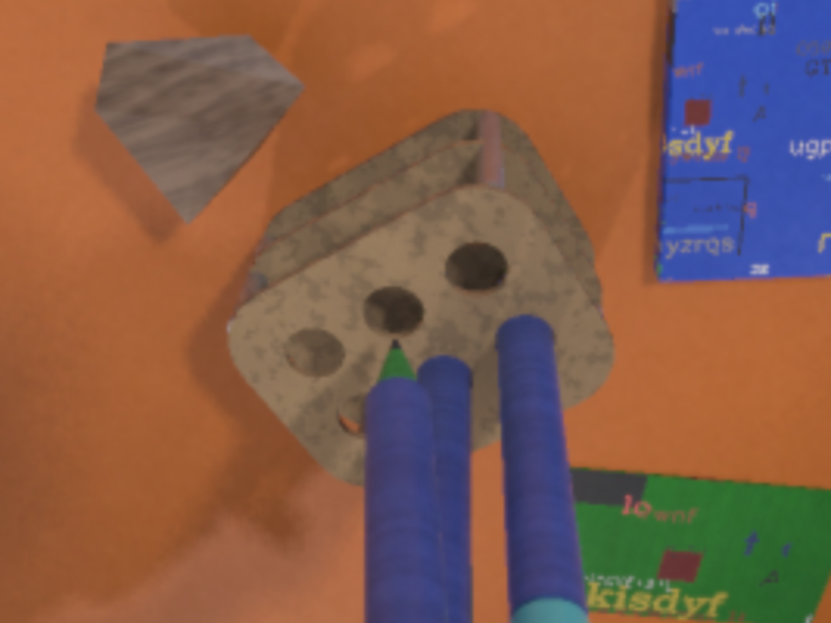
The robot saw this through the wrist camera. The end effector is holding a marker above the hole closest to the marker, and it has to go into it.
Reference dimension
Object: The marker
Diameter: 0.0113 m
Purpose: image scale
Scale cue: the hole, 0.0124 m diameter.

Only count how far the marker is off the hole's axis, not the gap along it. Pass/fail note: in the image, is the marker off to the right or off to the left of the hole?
Off to the right
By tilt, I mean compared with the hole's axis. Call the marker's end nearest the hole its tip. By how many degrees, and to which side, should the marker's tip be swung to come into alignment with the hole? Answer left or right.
5 degrees, right
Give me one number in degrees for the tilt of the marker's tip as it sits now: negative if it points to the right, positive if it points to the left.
+5°
